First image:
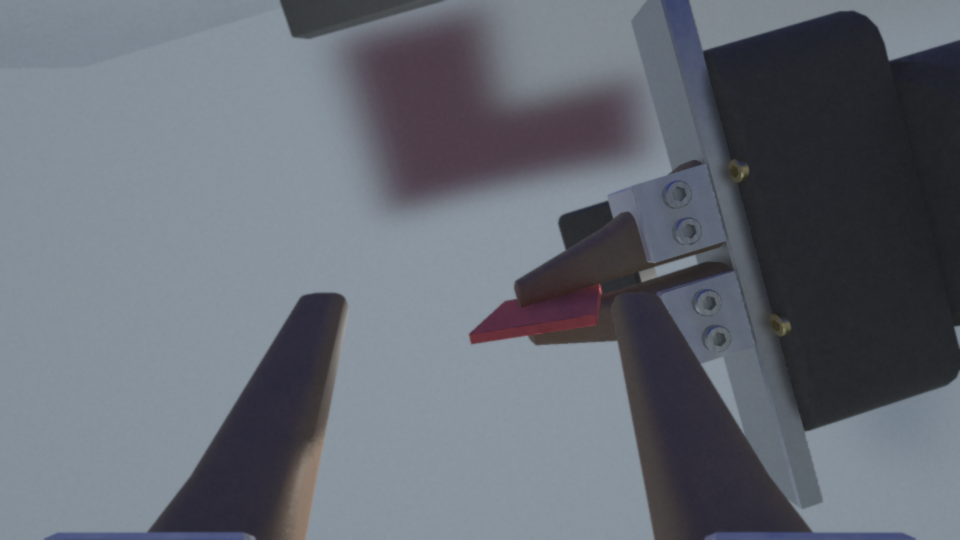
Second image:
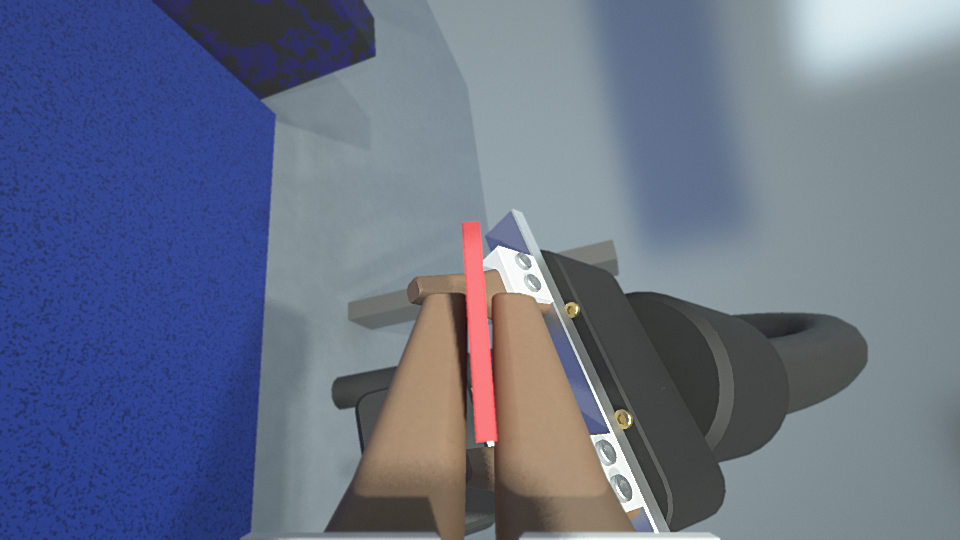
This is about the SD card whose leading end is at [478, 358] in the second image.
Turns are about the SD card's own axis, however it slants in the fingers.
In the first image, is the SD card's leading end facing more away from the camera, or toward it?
toward

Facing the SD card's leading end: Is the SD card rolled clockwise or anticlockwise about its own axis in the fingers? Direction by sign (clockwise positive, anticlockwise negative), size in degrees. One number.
4
